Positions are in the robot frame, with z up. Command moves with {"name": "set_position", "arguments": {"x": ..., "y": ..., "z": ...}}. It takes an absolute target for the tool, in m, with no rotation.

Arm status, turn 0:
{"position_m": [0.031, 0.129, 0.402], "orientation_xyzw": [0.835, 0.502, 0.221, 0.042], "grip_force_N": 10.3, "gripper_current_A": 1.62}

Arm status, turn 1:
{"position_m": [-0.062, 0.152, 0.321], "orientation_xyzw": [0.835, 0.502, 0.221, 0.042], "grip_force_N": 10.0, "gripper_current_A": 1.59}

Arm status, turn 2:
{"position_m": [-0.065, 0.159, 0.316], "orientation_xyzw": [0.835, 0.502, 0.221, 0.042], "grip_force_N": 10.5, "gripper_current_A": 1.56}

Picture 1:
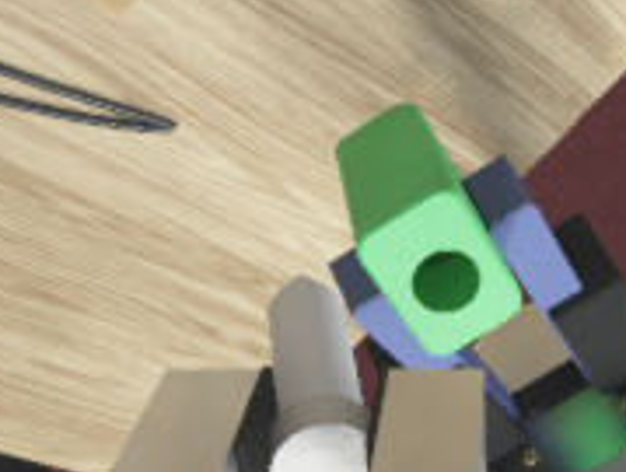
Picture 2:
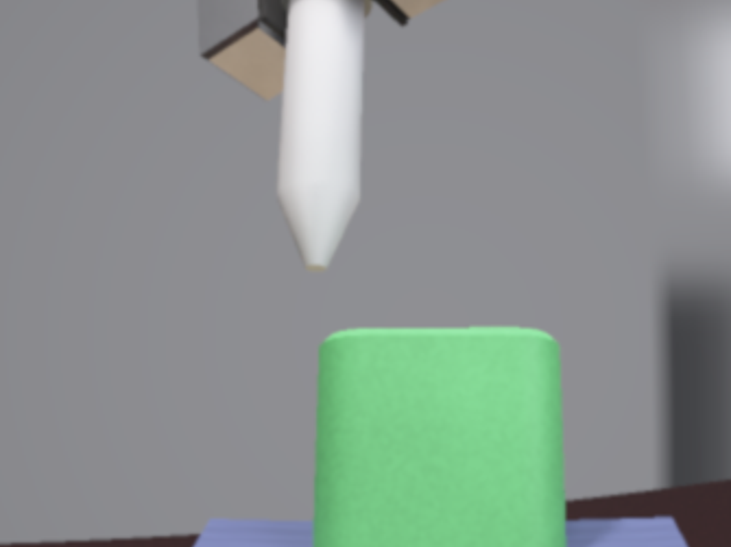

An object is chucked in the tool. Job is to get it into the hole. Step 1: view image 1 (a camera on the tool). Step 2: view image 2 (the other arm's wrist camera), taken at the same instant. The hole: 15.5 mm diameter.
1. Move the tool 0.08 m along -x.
{"name": "set_position", "arguments": {"x": -0.145, "y": 0.159, "z": 0.316}}
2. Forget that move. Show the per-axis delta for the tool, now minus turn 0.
[-0.096, 0.030, -0.086]
